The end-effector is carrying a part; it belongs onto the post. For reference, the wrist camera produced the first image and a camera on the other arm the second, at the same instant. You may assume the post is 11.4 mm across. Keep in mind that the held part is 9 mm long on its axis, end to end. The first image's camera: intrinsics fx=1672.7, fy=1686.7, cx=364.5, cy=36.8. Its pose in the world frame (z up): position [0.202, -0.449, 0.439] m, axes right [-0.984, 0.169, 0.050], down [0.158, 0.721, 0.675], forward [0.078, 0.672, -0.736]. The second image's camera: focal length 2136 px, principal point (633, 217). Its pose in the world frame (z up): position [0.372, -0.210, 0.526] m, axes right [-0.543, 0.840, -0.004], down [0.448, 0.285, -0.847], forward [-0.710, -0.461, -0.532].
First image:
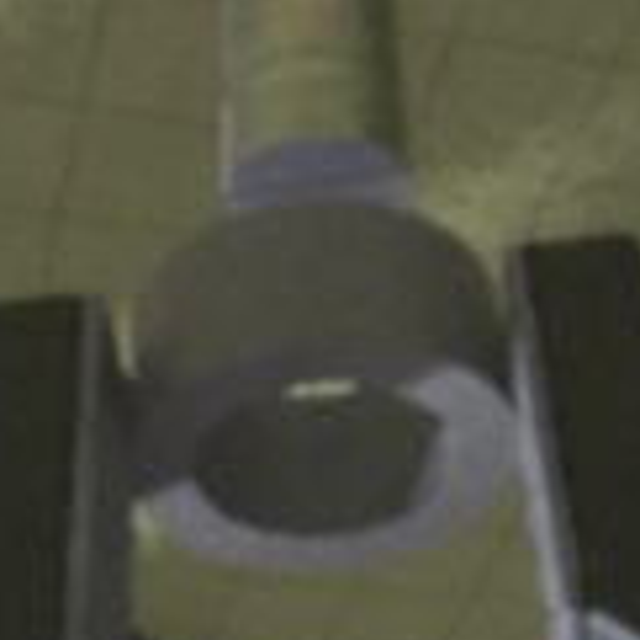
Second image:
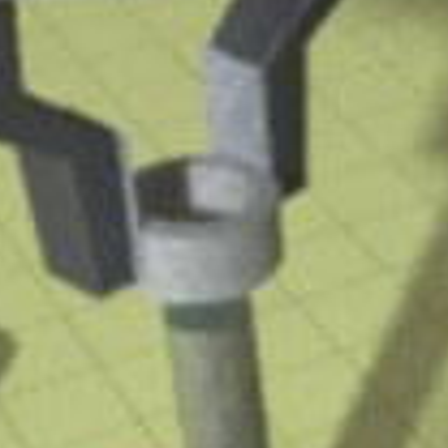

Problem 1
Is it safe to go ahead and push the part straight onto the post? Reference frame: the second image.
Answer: Yes. It's lined up and straight, so guide it straight on.
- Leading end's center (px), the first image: (316, 318)
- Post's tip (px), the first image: (318, 202)
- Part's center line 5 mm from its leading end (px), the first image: (320, 394)
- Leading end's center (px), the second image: (202, 259)
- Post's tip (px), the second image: (207, 307)
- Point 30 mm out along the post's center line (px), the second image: (179, 102)
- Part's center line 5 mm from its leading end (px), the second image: (198, 225)
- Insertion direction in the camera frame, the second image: [0.00, 0.85, 0.53]
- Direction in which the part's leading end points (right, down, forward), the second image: [-0.01, 0.85, 0.52]
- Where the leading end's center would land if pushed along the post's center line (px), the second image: (209, 311)
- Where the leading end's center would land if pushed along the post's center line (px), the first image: (312, 211)

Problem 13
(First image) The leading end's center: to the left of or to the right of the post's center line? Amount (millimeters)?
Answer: 0 mm

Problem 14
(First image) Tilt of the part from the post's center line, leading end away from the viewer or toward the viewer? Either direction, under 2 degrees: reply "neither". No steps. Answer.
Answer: neither
